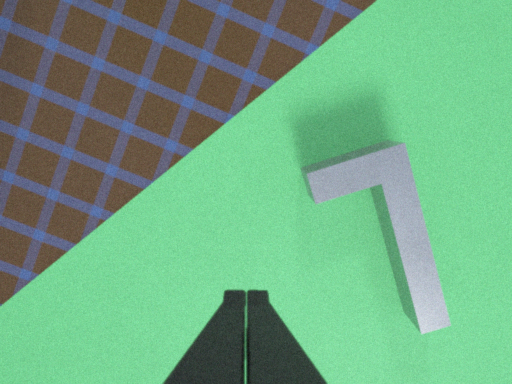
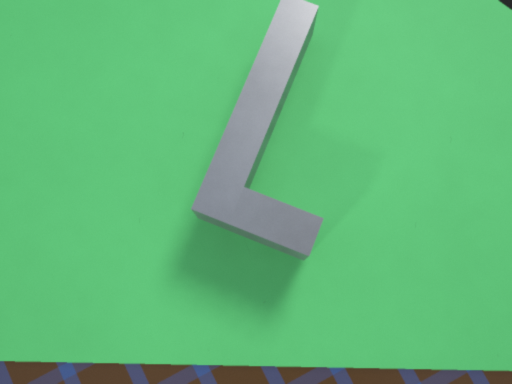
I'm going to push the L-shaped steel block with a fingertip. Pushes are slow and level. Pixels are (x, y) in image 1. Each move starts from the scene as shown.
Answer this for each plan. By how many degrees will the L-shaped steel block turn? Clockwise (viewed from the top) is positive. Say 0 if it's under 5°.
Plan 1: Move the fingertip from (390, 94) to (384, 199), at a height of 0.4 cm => 0
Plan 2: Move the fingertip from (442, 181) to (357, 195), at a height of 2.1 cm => -30
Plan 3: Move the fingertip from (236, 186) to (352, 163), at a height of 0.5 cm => 21
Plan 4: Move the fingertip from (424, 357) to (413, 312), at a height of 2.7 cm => 0
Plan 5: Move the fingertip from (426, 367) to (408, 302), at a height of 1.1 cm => 0
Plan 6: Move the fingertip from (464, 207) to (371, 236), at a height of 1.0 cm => 20
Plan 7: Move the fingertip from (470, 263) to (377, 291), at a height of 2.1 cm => 32
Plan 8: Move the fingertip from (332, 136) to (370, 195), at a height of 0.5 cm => 0
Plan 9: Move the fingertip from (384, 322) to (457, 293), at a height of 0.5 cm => -29
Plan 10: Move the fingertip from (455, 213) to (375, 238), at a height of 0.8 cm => 26
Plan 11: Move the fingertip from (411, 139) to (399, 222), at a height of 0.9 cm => 0
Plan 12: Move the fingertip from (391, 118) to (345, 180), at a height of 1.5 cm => -20
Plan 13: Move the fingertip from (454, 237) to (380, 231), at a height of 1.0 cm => 21
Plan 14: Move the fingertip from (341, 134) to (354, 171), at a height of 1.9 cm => 0
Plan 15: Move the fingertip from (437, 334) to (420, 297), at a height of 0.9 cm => 0
